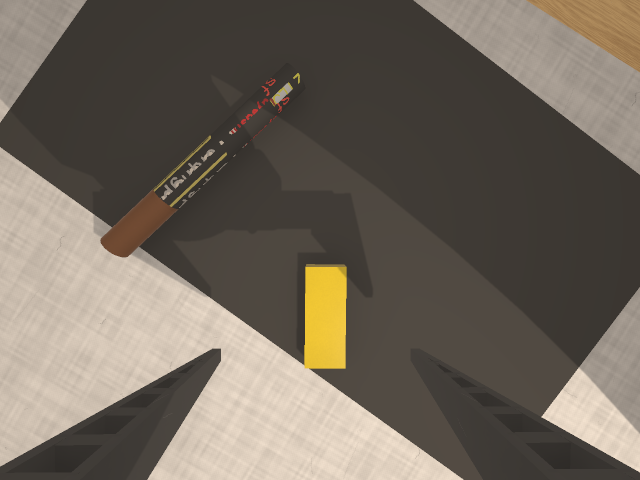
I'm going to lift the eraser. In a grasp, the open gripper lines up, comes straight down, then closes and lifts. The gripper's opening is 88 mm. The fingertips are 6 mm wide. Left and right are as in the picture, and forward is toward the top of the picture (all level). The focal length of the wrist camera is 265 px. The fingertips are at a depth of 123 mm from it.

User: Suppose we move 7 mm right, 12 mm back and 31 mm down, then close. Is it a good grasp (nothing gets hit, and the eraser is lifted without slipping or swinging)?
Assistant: Yes

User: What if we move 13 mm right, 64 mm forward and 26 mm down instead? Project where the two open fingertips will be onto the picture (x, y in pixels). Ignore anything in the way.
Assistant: (261, 219) and (418, 219)

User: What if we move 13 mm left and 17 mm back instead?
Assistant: (192, 390) and (381, 389)

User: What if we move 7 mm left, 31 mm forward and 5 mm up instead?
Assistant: (201, 290) and (400, 290)

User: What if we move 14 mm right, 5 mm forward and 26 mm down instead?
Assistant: (263, 323) and (419, 323)

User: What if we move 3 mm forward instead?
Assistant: (221, 347) and (410, 347)

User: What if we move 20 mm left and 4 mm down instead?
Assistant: (181, 351) and (366, 351)

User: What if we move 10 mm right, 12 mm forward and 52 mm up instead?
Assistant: (187, 399) and (516, 398)
